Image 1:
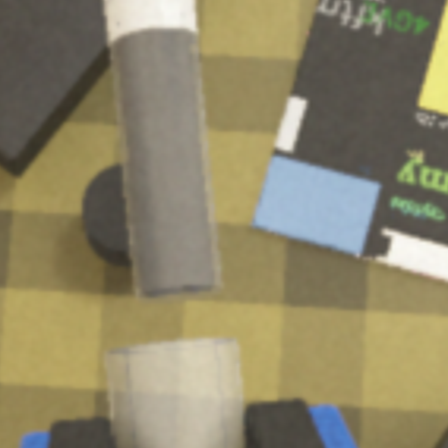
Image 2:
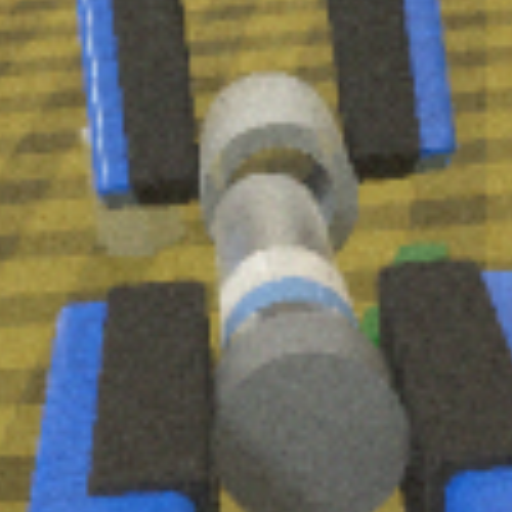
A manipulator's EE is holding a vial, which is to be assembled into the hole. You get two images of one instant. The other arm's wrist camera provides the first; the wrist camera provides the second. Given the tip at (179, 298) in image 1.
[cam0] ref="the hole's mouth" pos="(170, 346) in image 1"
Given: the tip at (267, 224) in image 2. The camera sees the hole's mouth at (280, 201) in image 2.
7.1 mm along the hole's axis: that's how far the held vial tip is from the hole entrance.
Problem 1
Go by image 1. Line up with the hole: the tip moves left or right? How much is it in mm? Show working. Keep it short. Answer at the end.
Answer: Tip at (179, 298), hole at (170, 346)
Gap along the axis ≈ 7.1 mm
Pushed straight in, it lands at (183, 345)
Its miss has a component of 12.9 px right
Scale that way ≈ 6.72 px/mm
Offset = 12.9 / 6.72 = 1.9 mm
So: 1.9 mm left
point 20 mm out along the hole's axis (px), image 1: (158, 212)
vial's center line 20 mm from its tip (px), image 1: (165, 165)
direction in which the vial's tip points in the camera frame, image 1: [0.10, 0.99, 0.02]
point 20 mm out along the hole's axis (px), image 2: (287, 239)
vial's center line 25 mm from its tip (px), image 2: (277, 276)
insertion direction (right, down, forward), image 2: [0.05, -0.30, 0.95]
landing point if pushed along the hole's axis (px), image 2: (265, 211)

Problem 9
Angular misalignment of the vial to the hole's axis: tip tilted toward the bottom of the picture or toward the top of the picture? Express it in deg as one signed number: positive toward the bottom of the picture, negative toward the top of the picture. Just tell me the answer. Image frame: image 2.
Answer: 0
